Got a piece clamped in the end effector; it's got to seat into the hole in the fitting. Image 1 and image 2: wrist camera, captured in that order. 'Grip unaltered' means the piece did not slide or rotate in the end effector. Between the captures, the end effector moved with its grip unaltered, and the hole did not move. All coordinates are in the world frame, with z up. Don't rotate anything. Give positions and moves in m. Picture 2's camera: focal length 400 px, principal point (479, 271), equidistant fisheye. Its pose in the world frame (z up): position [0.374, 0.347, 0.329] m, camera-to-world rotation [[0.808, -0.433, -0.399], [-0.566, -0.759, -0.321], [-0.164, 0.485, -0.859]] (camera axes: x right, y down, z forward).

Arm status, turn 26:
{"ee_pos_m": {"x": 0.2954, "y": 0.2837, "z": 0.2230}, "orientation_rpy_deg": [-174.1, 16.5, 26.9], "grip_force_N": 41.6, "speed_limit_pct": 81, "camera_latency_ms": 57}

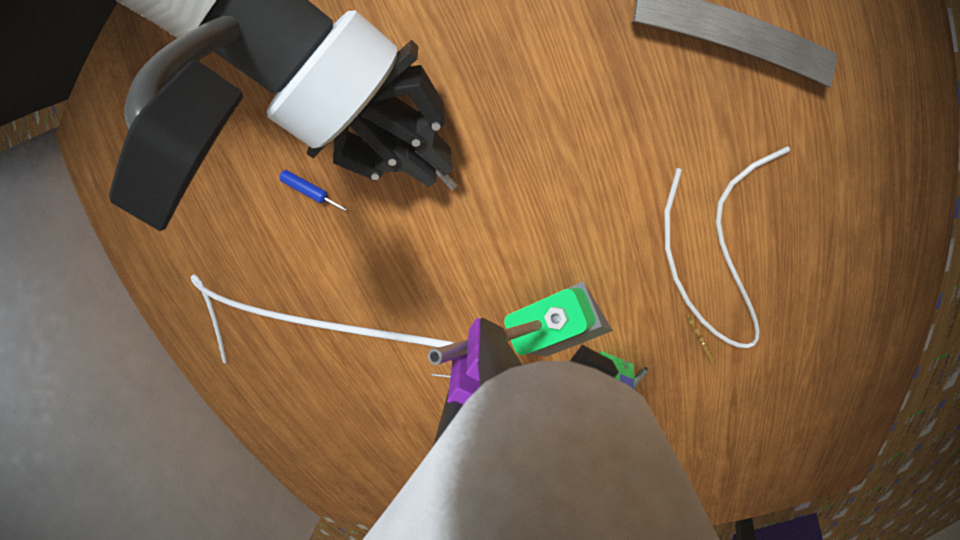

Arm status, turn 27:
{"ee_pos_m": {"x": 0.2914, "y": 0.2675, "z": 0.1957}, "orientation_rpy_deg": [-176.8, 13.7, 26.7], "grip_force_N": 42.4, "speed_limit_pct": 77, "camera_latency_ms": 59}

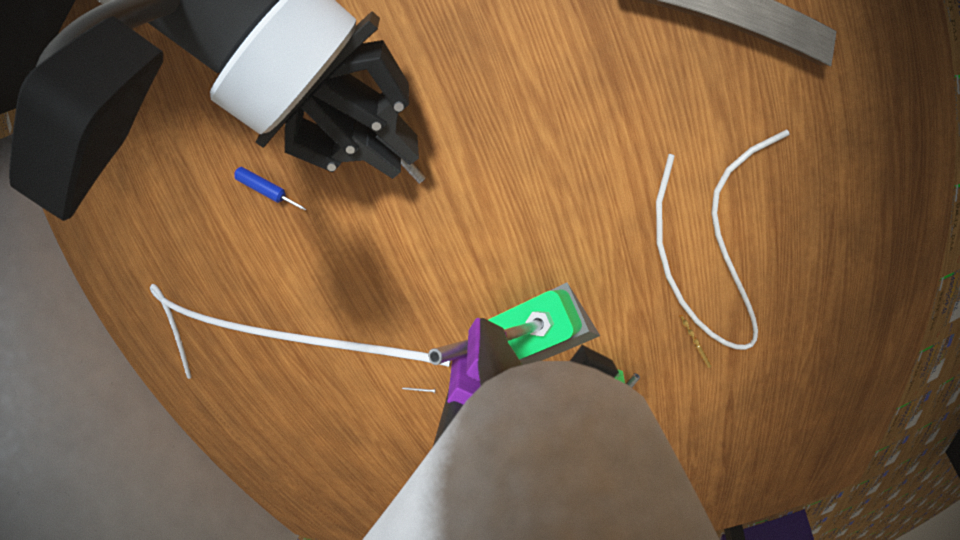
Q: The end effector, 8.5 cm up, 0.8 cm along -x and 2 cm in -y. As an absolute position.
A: {"x": 0.2834, "y": 0.2475, "z": 0.2807}
